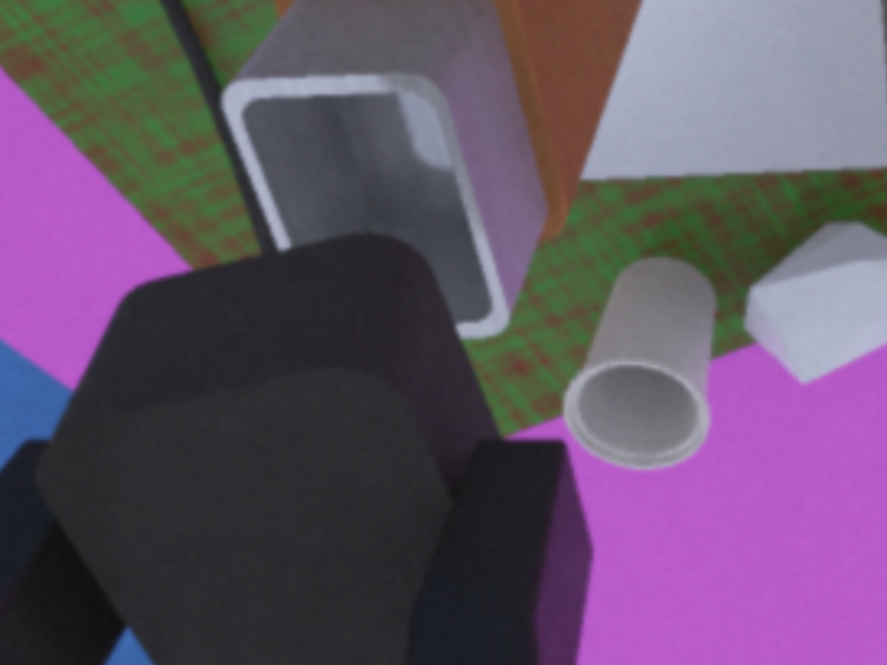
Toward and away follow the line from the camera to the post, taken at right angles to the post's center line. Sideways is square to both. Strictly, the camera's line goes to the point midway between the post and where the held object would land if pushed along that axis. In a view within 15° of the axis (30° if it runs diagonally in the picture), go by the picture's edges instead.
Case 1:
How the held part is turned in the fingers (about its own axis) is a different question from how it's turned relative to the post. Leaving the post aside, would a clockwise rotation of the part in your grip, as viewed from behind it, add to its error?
No

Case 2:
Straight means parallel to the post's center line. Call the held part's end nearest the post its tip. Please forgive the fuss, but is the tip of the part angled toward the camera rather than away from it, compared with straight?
No

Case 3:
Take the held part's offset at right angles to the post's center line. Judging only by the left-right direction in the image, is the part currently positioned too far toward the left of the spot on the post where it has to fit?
No

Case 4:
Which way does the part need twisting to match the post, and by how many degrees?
Clockwise, 6°

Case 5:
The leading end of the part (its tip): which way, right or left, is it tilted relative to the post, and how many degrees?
Left, 6°
